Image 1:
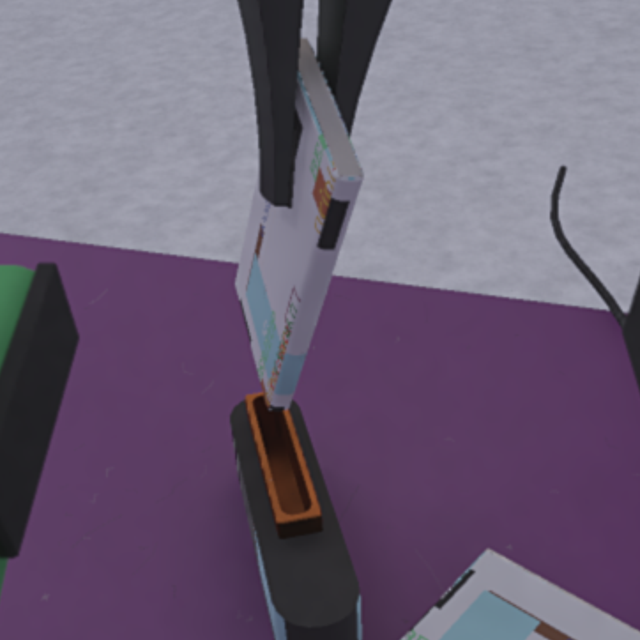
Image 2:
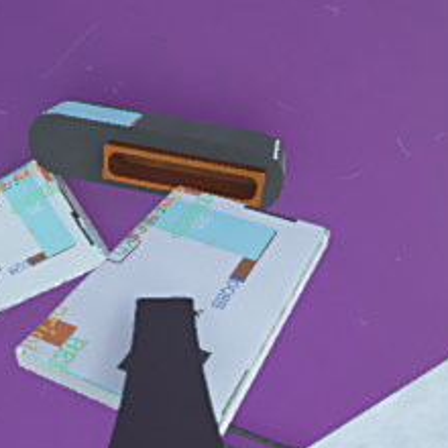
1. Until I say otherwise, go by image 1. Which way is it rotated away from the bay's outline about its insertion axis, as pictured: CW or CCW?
CCW

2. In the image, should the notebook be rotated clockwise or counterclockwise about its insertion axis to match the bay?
clockwise

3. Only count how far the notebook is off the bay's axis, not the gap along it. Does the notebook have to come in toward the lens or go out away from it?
in

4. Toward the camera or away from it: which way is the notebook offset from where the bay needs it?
Away

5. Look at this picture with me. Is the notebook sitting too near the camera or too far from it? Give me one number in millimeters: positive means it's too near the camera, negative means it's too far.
-29 mm

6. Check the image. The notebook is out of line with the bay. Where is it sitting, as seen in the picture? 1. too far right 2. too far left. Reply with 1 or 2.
2

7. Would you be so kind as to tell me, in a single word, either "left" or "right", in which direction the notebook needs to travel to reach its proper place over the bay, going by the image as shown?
right

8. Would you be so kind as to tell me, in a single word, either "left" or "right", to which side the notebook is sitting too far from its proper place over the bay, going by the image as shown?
left

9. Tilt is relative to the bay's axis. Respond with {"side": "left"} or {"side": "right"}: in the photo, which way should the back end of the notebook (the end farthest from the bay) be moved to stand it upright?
{"side": "left"}

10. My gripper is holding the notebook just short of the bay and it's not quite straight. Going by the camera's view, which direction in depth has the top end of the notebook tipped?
Toward the camera

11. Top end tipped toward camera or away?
toward

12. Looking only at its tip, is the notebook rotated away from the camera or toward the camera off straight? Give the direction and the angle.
Away from the camera, 15°
